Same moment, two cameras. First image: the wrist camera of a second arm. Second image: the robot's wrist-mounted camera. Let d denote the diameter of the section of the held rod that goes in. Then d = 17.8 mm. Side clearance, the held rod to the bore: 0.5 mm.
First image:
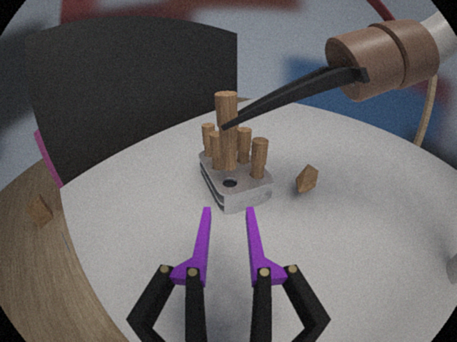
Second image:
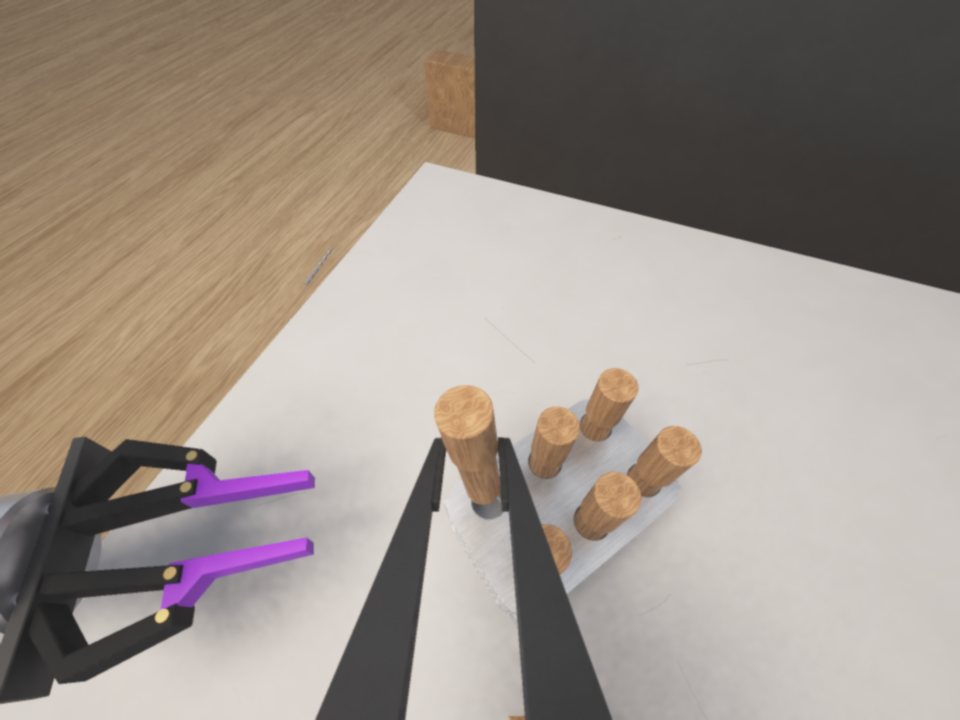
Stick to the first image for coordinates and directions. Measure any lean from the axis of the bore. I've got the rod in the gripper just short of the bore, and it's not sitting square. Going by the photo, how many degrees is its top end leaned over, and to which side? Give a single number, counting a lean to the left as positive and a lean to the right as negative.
2°
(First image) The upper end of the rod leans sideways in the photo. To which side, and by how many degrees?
Left, 2°
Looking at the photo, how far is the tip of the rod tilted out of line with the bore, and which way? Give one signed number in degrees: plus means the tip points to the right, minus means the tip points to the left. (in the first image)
2°
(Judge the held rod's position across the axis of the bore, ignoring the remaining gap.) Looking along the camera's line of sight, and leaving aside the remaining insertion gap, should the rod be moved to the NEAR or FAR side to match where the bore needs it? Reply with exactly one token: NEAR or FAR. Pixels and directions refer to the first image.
FAR
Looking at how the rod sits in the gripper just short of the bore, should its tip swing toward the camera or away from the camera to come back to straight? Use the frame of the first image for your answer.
Its tip should swing 5° toward the camera.
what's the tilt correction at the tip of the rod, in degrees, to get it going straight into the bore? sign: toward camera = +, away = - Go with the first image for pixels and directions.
+5°
